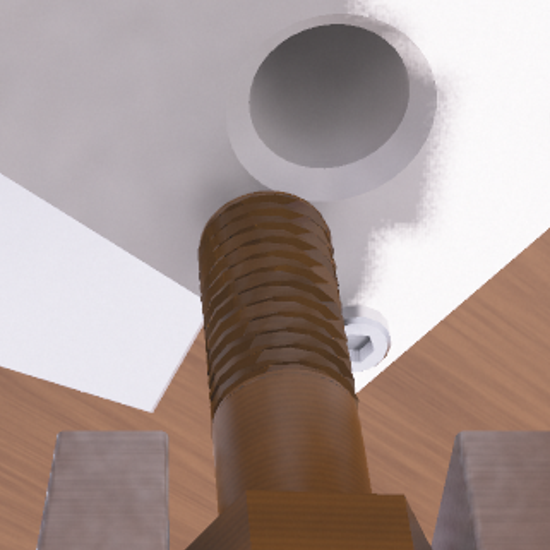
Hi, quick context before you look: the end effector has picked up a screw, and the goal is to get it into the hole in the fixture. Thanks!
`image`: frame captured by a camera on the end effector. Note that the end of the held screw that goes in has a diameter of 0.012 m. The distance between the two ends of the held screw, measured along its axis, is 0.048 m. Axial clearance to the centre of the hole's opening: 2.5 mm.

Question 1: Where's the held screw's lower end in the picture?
(263, 243)
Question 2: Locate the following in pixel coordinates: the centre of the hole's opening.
(331, 112)
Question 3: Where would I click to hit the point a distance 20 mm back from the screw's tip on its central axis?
(282, 399)
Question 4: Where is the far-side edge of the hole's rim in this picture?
(337, 180)
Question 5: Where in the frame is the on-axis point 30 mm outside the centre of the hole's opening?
(365, 351)
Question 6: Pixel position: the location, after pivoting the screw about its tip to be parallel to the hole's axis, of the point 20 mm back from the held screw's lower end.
(277, 399)
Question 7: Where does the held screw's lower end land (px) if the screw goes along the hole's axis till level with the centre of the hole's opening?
(262, 226)
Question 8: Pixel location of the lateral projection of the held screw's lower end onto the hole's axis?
(333, 129)
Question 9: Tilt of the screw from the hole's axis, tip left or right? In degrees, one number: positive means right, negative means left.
-1
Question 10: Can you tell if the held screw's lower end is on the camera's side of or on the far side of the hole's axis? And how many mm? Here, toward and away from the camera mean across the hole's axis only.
10.4 mm to the far side
